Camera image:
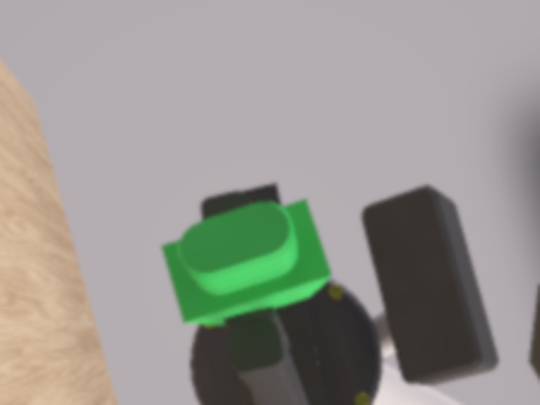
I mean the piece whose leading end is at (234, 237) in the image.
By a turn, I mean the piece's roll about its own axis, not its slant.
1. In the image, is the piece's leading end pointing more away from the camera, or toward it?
Toward
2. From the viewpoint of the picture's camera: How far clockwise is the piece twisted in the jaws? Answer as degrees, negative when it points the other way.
-5
